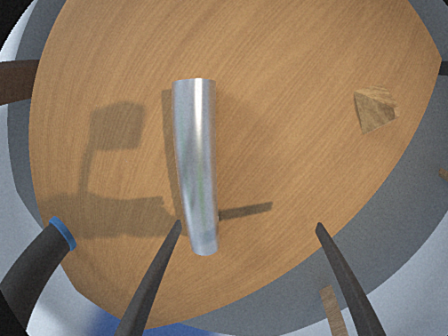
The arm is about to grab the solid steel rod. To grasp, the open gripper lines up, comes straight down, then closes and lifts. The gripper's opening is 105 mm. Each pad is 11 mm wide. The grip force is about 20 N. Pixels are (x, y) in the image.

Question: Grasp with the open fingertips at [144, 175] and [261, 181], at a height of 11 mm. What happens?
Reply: It's held firmly, and lifts cleanly.
